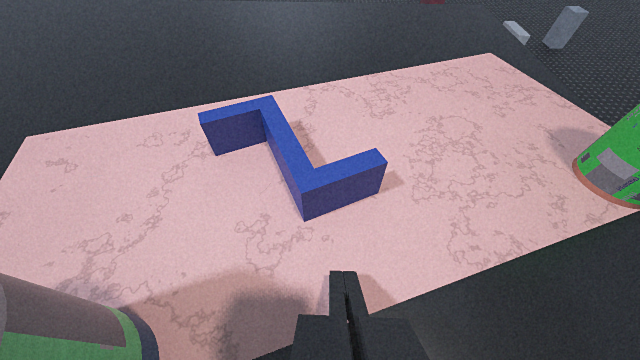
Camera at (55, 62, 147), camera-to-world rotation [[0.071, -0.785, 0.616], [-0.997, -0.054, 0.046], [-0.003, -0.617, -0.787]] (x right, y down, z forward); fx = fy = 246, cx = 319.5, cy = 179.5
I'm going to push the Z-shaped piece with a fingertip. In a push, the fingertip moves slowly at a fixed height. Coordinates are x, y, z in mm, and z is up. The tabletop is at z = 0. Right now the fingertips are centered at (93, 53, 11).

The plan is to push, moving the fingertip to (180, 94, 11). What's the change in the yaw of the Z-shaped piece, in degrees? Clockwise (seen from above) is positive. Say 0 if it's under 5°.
0

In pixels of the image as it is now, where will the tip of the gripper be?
(289, 158)

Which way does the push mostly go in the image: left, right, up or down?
up

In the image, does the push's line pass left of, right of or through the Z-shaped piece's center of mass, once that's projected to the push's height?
Through it

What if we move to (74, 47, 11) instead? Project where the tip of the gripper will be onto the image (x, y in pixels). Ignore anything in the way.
(353, 325)
